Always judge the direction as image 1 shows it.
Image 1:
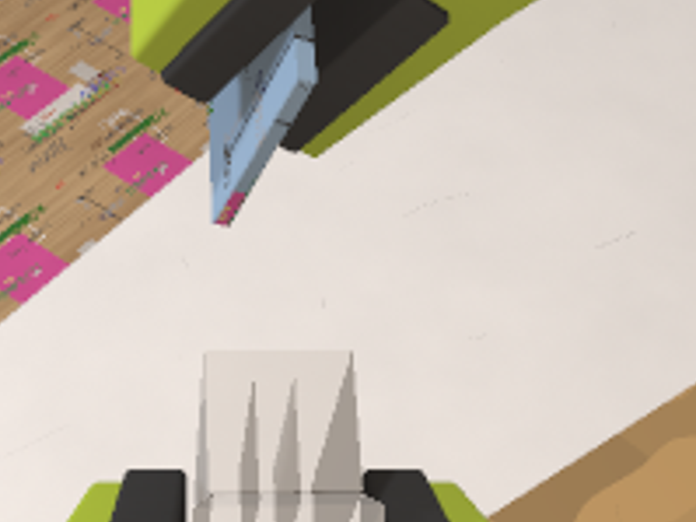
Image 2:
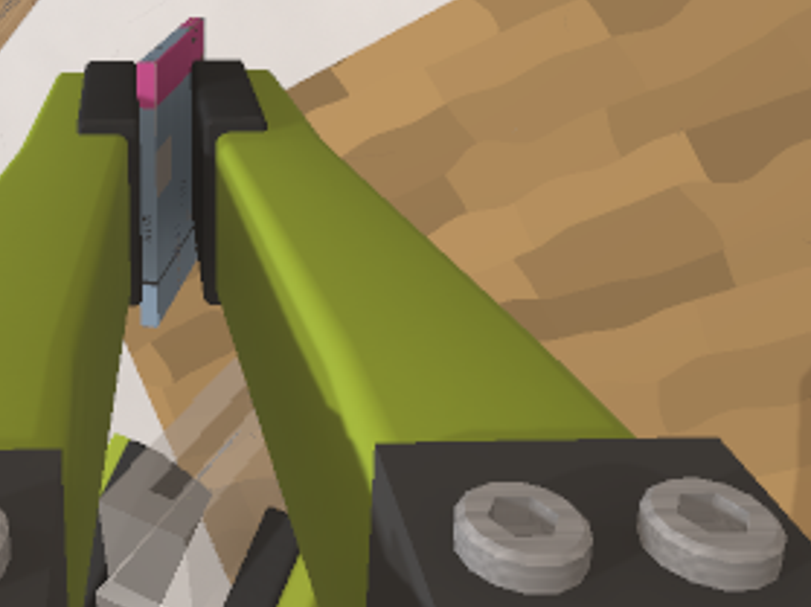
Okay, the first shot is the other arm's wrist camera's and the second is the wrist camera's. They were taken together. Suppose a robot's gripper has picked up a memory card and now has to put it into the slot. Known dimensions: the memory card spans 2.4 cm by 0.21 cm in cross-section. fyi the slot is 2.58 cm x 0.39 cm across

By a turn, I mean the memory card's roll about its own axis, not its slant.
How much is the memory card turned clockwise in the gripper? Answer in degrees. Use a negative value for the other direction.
-17
